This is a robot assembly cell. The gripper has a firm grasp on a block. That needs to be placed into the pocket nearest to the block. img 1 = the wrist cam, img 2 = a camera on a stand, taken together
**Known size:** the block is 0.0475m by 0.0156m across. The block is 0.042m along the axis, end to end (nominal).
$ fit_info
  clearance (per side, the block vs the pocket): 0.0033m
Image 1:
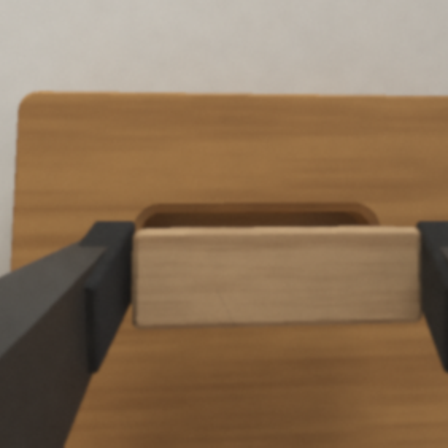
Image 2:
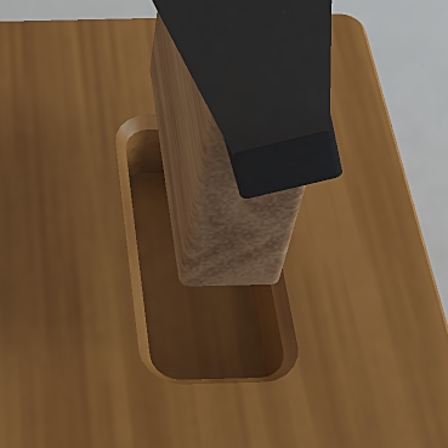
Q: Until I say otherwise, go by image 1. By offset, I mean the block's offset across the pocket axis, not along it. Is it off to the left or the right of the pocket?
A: left
